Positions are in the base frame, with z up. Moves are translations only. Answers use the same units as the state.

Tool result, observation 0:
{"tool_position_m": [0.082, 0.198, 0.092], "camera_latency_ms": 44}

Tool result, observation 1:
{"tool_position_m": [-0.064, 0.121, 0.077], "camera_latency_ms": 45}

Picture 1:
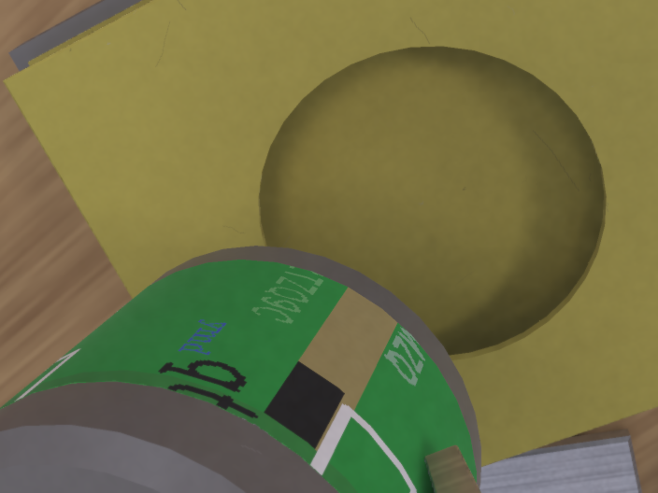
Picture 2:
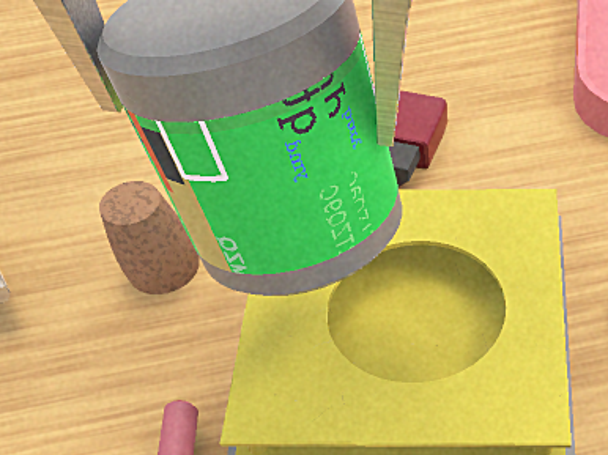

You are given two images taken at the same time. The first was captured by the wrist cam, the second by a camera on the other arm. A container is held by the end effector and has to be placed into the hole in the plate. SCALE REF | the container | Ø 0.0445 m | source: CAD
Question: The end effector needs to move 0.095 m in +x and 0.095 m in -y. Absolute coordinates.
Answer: [0.031, 0.026, 0.077]

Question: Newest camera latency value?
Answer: 45 ms

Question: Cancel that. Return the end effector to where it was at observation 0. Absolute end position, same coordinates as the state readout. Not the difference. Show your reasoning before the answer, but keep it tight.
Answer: Now at [-0.064, 0.121, 0.077]
Move by [0.146, 0.077, 0.015]
x: -0.064 + 0.146 = 0.082
y: 0.121 + 0.077 = 0.198
z: 0.077 + 0.015 = 0.092
Answer: [0.082, 0.198, 0.092]
